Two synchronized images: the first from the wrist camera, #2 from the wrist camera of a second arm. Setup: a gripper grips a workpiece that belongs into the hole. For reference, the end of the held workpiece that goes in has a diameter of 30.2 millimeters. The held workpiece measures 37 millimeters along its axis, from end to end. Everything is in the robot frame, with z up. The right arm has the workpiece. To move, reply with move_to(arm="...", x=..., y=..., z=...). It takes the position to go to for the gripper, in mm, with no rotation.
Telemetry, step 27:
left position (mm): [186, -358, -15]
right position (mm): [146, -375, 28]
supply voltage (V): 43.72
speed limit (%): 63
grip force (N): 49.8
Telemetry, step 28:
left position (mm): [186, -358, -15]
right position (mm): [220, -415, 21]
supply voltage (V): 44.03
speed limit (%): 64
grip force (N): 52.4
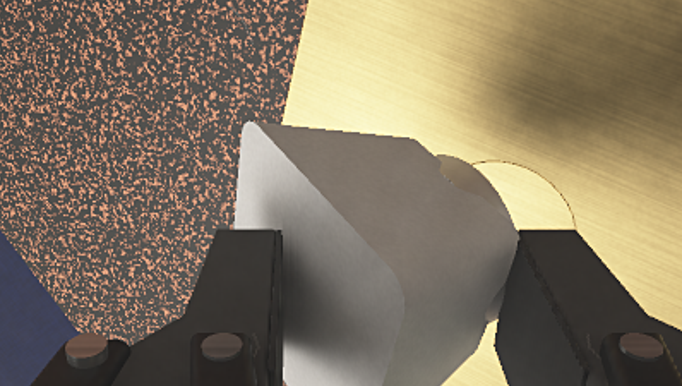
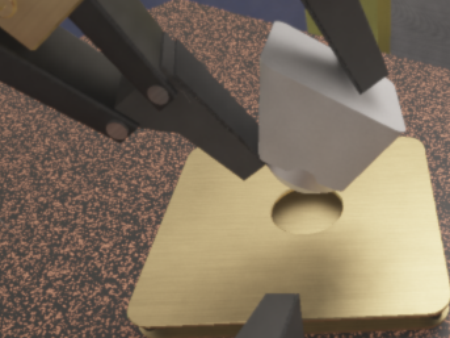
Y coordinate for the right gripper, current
-415
